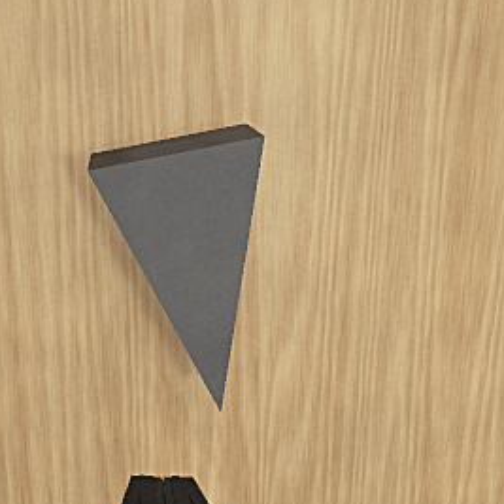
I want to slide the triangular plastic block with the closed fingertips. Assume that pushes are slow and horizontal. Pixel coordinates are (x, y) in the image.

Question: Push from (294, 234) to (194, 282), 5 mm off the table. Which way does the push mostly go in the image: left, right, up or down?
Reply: left

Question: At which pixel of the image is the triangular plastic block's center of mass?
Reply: (186, 232)

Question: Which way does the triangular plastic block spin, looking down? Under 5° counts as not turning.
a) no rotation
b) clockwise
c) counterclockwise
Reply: b
